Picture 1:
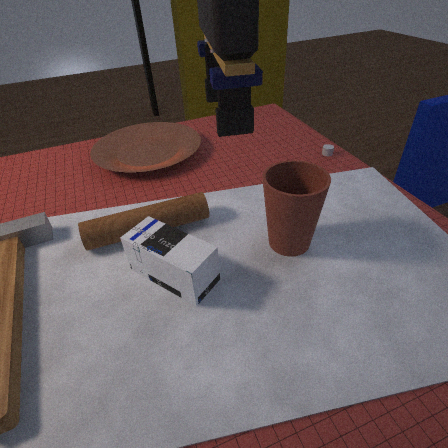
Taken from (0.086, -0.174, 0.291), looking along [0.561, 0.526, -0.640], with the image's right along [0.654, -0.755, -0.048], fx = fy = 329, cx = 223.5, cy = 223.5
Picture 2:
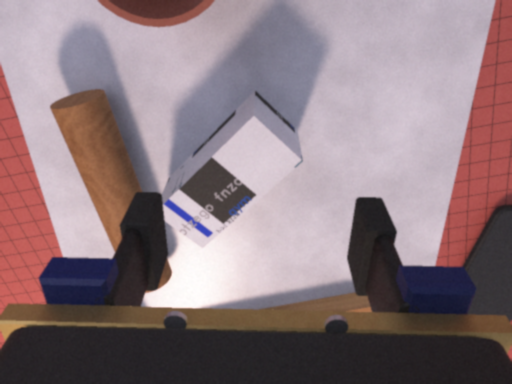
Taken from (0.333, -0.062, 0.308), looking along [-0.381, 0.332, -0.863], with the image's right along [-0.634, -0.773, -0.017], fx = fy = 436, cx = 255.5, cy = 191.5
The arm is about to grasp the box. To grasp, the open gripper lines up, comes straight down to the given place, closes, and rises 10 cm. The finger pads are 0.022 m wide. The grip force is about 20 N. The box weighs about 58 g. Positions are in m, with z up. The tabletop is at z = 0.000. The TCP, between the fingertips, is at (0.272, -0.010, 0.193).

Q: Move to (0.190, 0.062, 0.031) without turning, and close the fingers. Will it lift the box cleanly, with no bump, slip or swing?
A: No

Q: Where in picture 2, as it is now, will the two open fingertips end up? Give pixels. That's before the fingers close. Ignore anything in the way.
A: (217, 220) and (294, 222)
